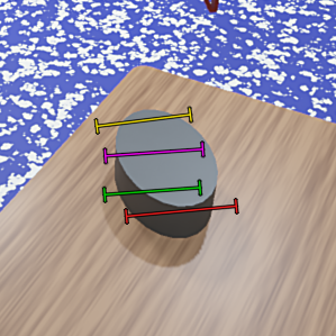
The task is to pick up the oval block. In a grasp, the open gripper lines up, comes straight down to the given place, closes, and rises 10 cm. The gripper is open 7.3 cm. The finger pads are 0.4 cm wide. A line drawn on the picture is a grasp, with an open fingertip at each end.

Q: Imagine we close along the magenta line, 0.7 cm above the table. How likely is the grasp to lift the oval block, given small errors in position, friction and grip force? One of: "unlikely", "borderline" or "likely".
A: likely
